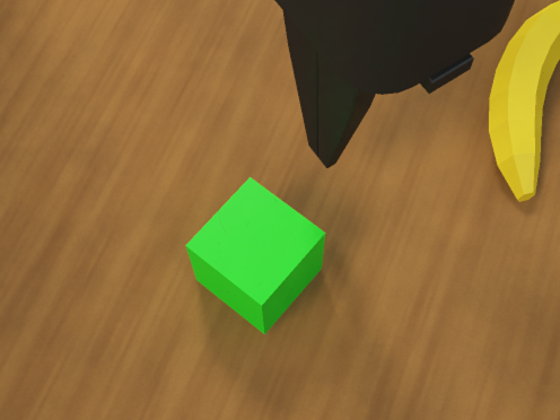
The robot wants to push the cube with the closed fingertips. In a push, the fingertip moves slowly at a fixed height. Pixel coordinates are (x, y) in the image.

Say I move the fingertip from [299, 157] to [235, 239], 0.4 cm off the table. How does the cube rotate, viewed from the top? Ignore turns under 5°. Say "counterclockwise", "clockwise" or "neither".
counterclockwise
